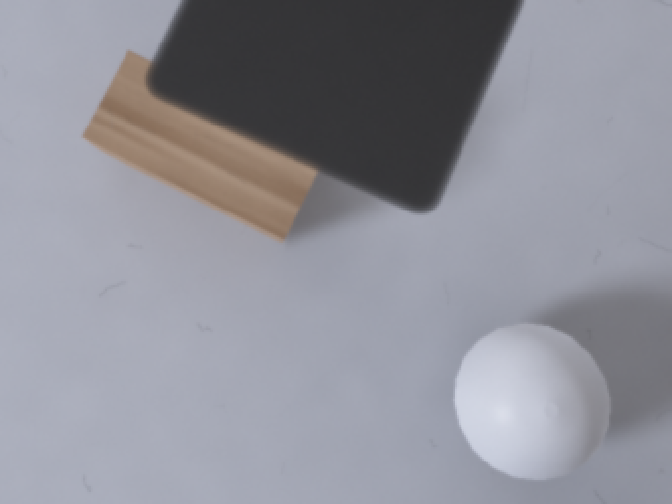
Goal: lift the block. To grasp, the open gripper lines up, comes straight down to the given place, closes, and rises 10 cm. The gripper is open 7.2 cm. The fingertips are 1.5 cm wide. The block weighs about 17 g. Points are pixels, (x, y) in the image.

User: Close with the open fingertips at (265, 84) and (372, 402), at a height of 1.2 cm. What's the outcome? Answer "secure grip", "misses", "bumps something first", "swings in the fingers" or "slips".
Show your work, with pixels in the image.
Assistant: Way in: clear.
The fingers overlap it by 1.7 cm from their tips.
They meet a corner or a slope.
That's too steep for friction to hold.
Answer: slips
